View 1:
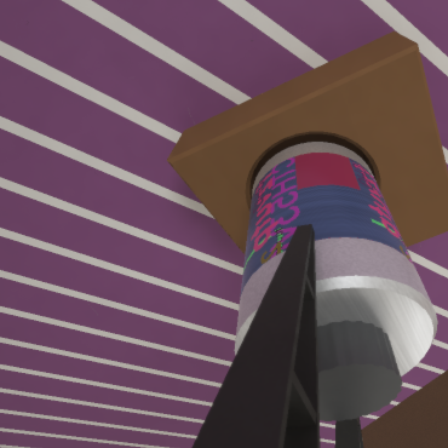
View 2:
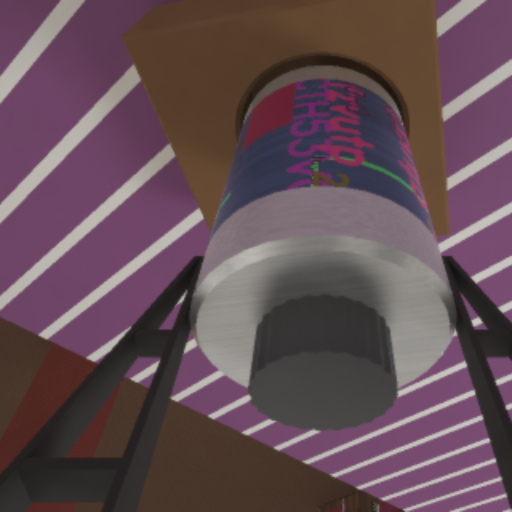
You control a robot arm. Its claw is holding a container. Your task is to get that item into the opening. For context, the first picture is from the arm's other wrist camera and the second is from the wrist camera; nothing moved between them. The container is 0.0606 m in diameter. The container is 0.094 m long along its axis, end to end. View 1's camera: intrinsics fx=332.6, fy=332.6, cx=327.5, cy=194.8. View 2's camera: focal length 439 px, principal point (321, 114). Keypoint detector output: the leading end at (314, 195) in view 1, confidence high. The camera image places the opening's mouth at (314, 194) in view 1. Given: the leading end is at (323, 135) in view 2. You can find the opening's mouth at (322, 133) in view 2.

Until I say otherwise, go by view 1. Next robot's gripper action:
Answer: It's lined up and straight, so guide it straight in.
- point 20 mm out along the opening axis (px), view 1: (318, 219)
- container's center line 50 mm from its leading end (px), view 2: (323, 231)
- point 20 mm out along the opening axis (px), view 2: (322, 164)
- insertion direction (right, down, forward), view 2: [0.00, -0.51, 0.86]
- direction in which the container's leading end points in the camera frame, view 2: [0.00, -0.52, 0.86]
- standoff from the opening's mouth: 0.0015 m
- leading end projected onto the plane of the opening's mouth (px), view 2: (323, 132)
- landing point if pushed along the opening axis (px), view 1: (314, 194)
